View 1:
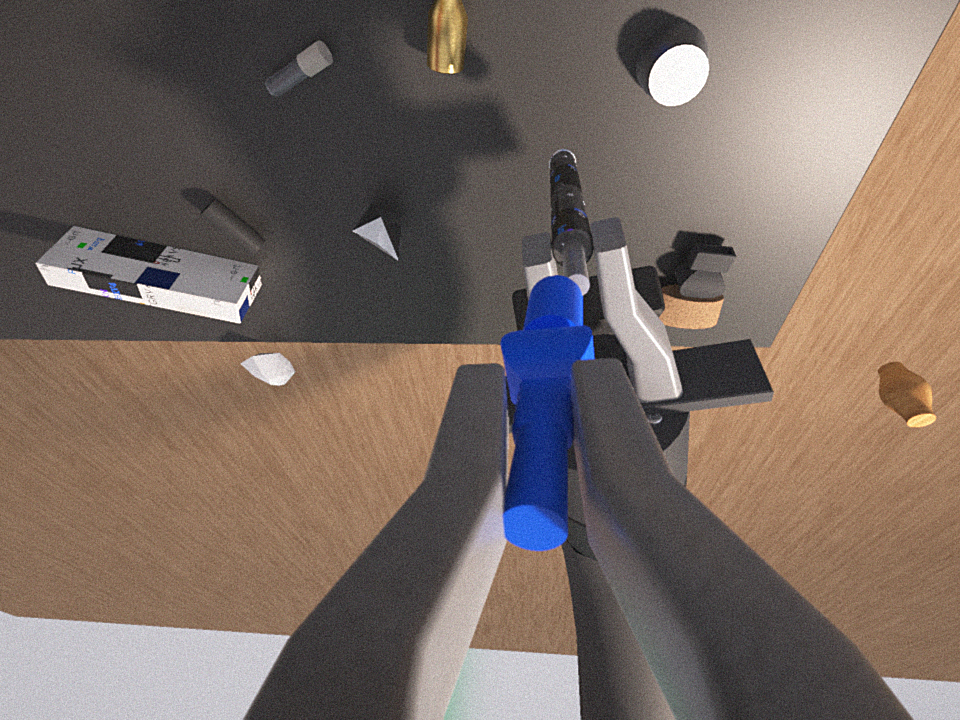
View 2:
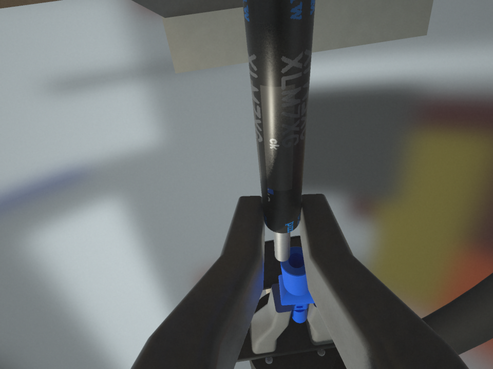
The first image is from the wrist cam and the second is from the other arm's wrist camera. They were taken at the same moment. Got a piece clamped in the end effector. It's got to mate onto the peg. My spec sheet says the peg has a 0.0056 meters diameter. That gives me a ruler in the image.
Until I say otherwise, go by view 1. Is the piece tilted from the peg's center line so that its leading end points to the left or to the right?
Right
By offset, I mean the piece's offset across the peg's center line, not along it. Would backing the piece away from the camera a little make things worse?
Yes
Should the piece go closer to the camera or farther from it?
Closer
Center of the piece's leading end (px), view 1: [555, 298]
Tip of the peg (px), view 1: [577, 285]
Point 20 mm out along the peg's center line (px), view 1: [582, 328]
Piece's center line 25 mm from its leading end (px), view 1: [550, 357]
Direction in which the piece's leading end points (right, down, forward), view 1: [0.17, -0.54, 0.82]
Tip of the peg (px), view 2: [282, 254]
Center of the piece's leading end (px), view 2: [296, 260]
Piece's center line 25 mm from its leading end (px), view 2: [297, 286]
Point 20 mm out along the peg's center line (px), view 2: [282, 277]
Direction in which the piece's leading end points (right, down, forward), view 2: [-0.16, -0.68, -0.72]
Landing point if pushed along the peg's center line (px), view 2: [296, 258]
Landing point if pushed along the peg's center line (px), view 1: [555, 296]
